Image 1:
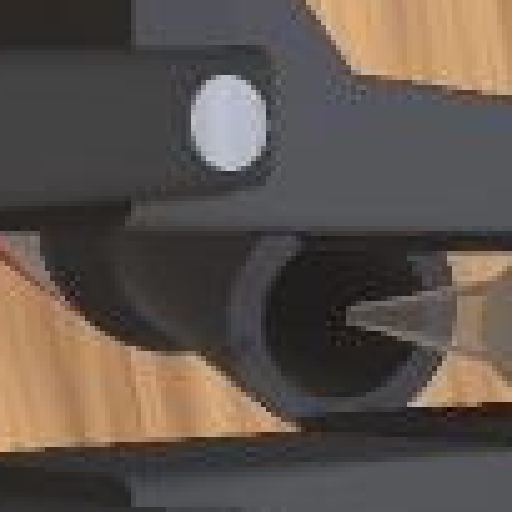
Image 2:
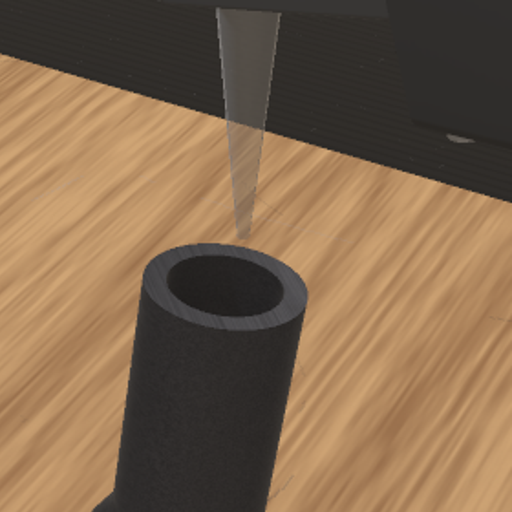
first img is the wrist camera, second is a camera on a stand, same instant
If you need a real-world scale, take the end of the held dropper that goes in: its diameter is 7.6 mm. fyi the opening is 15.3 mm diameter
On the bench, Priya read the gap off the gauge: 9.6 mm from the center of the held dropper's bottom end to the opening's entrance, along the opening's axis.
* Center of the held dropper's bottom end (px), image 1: [354, 315]
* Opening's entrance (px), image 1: [345, 315]
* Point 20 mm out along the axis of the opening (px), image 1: [433, 371]
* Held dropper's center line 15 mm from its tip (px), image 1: [424, 318]
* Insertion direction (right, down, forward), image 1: [-0.49, -0.21, 0.85]
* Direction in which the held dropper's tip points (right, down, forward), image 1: [-0.49, 0.00, 0.87]
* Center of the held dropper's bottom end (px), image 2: [243, 236]
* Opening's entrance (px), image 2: [225, 285]
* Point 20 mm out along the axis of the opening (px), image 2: [248, 147]
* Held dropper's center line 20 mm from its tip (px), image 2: [246, 103]
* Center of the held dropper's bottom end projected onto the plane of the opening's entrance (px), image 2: [232, 300]
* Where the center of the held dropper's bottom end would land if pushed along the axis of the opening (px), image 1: [314, 290]

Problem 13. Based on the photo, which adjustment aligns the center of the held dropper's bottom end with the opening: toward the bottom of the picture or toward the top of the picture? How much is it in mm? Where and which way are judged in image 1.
2.6 mm down

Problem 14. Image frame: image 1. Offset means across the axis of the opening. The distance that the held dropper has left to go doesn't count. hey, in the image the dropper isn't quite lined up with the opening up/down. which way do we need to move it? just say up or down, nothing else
down

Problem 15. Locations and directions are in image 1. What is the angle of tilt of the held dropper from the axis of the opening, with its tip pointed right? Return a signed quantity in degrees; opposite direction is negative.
-1

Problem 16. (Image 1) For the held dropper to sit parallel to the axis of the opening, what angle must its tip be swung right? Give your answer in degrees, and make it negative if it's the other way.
1

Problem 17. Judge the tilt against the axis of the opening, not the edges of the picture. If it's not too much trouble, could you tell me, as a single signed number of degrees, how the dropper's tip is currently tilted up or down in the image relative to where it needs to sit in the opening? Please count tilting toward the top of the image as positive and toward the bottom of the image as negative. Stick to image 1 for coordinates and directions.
-12°

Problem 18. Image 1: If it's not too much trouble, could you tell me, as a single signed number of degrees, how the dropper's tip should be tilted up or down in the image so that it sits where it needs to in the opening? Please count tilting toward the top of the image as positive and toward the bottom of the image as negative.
+12°
